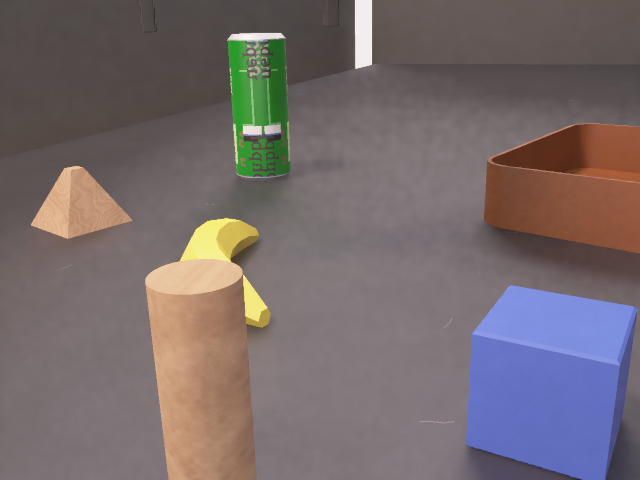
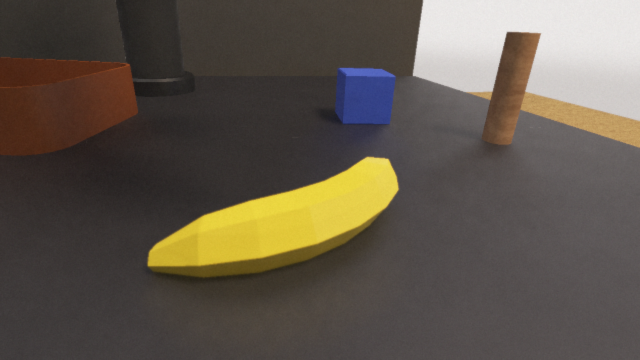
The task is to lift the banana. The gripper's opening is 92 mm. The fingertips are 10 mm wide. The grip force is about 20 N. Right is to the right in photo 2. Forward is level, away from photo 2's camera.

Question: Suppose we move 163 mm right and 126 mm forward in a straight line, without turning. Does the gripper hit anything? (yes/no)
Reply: no
